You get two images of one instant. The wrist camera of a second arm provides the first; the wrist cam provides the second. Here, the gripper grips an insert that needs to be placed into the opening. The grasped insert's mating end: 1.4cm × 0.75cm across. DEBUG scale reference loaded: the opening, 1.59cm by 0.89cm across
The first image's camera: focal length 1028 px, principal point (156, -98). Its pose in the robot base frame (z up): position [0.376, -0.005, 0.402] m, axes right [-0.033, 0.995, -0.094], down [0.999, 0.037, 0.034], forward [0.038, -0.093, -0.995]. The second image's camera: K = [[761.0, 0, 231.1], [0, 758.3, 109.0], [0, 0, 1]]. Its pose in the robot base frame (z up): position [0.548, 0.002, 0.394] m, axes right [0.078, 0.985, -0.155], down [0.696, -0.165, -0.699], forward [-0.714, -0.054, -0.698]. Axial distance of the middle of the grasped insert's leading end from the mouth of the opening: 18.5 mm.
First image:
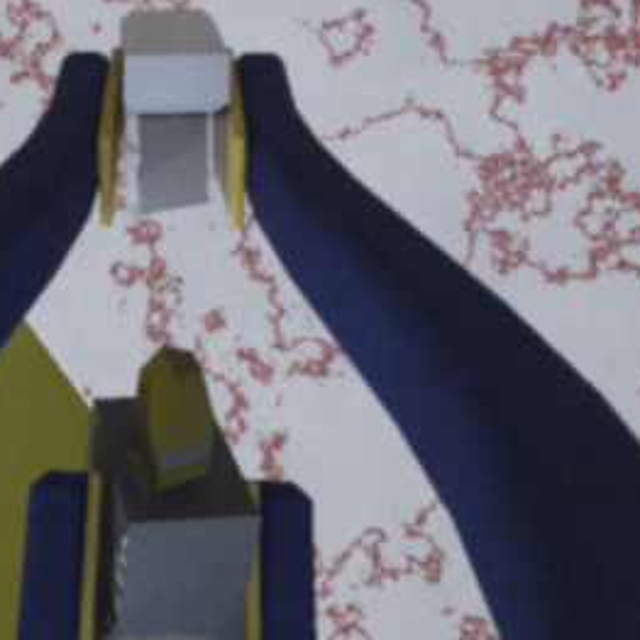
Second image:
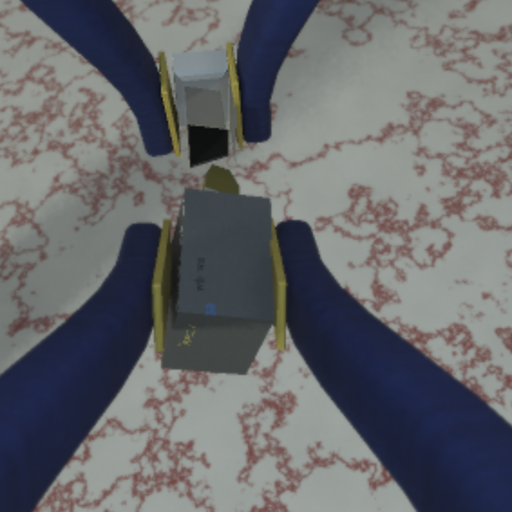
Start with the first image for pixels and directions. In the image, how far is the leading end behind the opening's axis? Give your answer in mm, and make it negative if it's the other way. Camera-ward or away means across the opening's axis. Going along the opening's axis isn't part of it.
-13
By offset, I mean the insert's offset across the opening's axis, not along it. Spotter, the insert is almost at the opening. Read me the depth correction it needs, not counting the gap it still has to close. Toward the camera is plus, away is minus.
-13 mm
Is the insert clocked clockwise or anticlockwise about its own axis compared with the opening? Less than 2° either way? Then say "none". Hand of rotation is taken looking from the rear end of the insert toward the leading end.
Clockwise
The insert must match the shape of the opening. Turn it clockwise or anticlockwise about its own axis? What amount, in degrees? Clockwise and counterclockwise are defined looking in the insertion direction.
10.5° anticlockwise
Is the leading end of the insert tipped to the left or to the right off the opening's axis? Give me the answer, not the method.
Right
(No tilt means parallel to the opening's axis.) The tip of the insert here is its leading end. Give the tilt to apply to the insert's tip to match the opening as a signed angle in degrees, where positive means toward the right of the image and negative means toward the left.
-7.6°
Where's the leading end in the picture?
(183, 361)
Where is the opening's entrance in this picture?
(172, 188)
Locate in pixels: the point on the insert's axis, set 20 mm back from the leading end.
(164, 500)
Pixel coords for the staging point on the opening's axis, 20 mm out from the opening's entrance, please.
(173, 322)
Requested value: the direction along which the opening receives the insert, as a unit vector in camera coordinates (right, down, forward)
[-0.01, -0.99, -0.12]
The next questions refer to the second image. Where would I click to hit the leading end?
(218, 175)
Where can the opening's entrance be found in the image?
(208, 145)
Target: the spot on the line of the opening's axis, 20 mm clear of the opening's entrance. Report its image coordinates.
(217, 213)
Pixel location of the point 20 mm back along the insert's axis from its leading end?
(216, 257)
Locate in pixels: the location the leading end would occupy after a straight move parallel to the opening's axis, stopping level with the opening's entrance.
(209, 111)
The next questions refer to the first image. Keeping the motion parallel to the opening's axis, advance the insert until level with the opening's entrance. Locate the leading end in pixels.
(182, 227)
